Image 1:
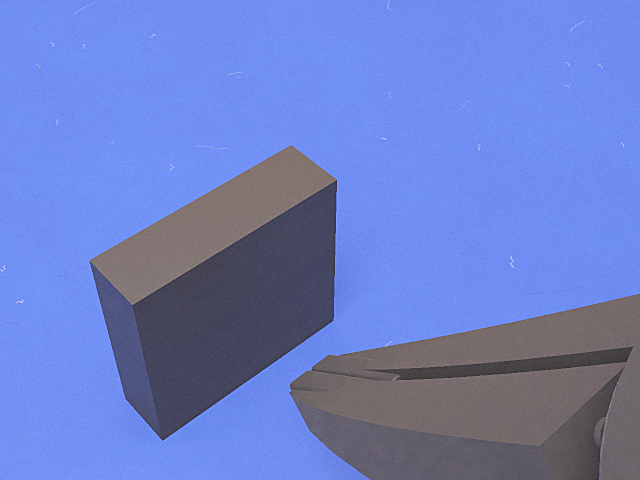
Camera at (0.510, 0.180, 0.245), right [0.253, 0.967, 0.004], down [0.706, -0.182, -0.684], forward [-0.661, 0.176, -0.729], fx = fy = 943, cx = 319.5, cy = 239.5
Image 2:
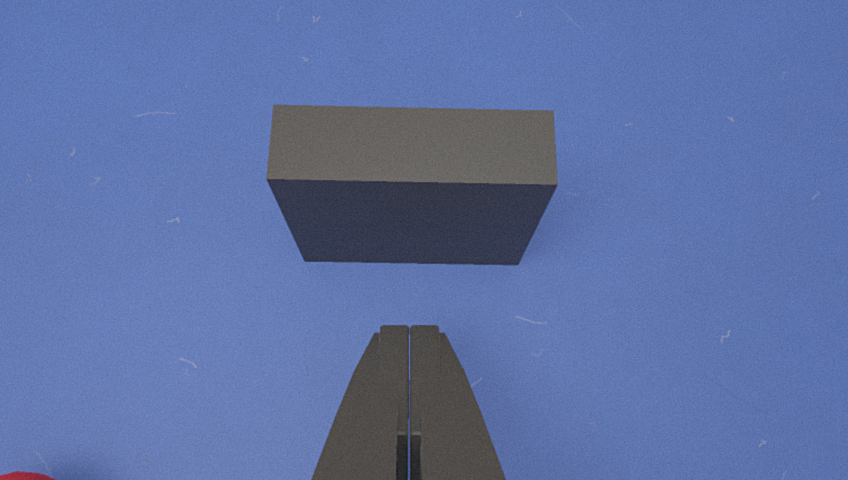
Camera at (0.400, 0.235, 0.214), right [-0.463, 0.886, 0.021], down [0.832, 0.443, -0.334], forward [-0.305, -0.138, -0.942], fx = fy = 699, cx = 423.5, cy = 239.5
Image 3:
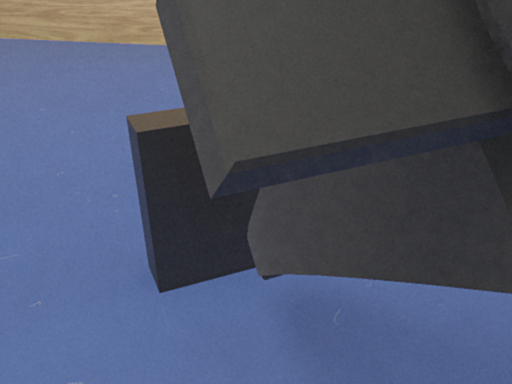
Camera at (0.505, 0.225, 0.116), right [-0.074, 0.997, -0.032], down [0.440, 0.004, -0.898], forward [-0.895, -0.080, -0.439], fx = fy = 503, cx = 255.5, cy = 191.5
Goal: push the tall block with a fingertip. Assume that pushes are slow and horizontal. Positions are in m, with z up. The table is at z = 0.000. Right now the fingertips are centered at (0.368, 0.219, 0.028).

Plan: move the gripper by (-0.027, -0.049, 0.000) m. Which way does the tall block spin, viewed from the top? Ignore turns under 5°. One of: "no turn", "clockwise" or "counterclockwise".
clockwise

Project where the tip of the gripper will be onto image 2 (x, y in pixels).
(305, 185)
